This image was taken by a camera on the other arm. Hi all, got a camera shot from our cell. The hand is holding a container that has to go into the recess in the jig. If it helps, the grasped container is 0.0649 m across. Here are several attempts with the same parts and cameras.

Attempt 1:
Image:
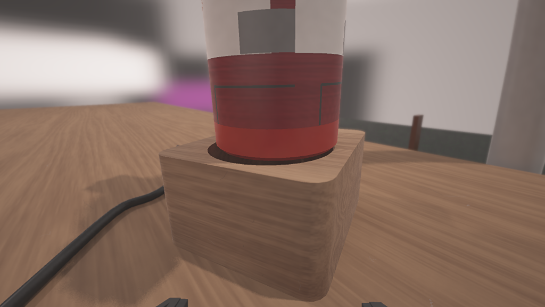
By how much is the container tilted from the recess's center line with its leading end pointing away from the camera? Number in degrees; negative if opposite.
2
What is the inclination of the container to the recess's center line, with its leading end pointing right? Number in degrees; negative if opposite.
0
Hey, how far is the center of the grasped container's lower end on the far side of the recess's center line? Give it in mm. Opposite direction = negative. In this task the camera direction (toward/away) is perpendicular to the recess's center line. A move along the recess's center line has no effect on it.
1.9
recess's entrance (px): [270, 145]
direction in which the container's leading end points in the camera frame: [0.02, 0.95, 0.32]

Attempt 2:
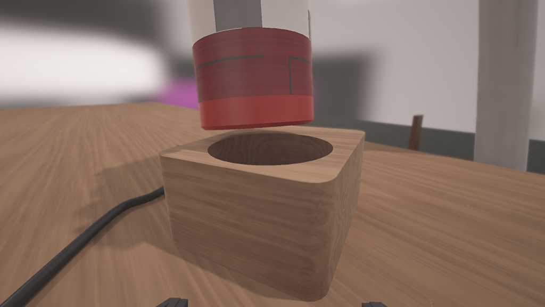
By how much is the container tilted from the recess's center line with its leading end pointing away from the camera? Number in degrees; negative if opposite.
-8
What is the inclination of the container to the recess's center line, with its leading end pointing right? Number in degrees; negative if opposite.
2
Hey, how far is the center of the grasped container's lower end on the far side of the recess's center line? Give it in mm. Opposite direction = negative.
12.3
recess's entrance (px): [270, 145]
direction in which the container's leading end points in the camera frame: [0.06, 0.99, 0.15]

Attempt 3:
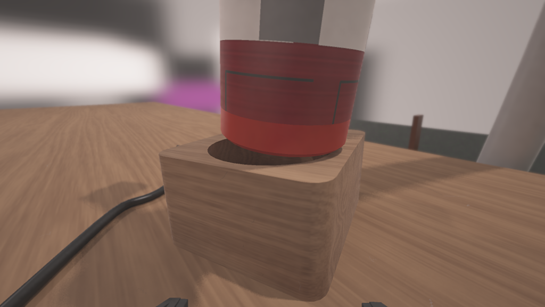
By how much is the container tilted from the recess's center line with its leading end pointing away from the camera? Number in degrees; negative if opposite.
6
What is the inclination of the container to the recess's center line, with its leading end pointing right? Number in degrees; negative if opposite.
-5
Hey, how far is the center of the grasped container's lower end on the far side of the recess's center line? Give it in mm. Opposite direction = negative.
-1.0
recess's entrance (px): [270, 145]
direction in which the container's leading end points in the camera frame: [-0.07, 0.92, 0.38]

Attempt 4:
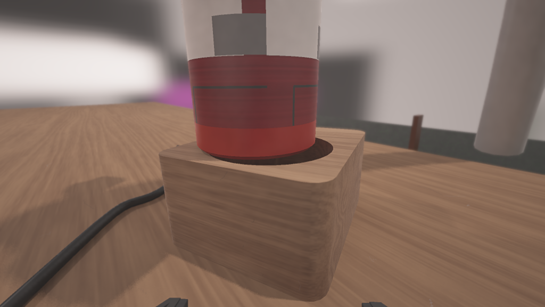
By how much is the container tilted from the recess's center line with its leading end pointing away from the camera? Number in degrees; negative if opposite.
1
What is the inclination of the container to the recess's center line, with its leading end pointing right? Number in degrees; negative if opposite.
0
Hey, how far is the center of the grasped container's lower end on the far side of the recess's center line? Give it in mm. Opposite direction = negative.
4.8
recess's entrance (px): [270, 145]
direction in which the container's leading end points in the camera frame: [0.01, 0.96, 0.29]

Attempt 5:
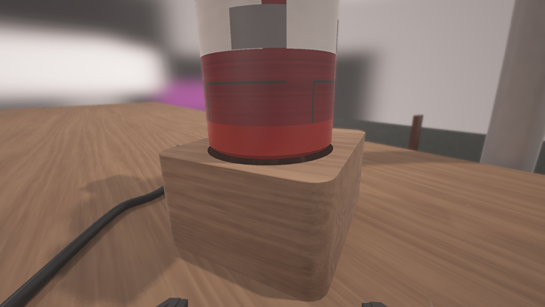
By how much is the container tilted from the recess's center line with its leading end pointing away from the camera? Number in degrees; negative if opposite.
0
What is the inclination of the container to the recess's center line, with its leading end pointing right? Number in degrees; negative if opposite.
0
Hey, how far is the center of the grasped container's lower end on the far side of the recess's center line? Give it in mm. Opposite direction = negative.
0.0
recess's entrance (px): [270, 145]
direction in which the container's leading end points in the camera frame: [0.02, 0.96, 0.28]

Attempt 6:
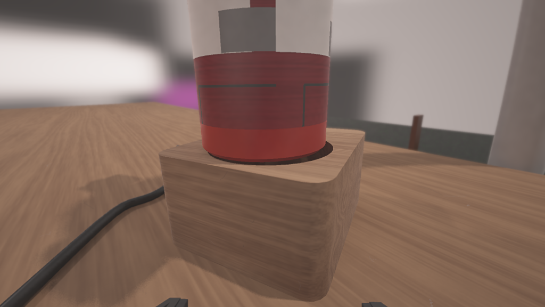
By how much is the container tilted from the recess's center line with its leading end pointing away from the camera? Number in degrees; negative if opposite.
0
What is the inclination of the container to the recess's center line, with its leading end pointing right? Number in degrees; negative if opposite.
0
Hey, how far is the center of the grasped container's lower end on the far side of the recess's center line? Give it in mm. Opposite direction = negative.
-0.4
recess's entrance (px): [270, 145]
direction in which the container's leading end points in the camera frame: [0.01, 0.96, 0.29]

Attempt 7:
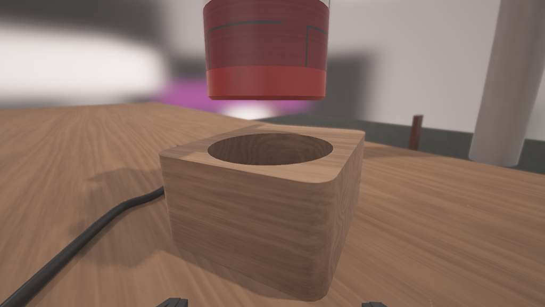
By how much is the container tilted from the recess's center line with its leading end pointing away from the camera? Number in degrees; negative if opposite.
-3
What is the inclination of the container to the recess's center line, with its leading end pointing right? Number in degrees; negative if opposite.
-1
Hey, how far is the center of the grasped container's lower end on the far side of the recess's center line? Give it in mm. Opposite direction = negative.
11.9
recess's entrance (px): [270, 145]
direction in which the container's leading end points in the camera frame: [0.00, 0.97, 0.22]

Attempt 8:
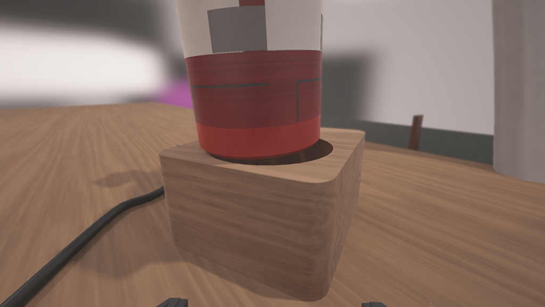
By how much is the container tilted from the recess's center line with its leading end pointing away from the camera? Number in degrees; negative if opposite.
4
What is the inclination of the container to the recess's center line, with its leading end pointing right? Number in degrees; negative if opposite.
2
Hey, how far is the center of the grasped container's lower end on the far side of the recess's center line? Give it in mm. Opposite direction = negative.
2.2
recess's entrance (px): [270, 145]
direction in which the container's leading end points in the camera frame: [0.05, 0.94, 0.35]
